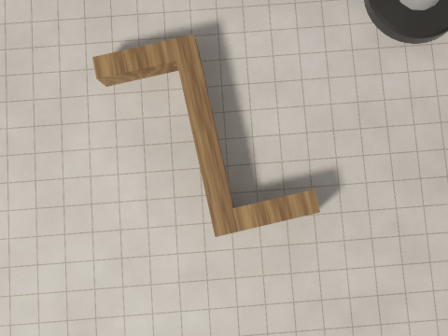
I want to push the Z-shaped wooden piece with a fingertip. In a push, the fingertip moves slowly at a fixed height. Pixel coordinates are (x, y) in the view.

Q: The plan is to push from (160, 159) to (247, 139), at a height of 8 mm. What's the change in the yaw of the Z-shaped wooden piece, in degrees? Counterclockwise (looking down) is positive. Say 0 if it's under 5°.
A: 23
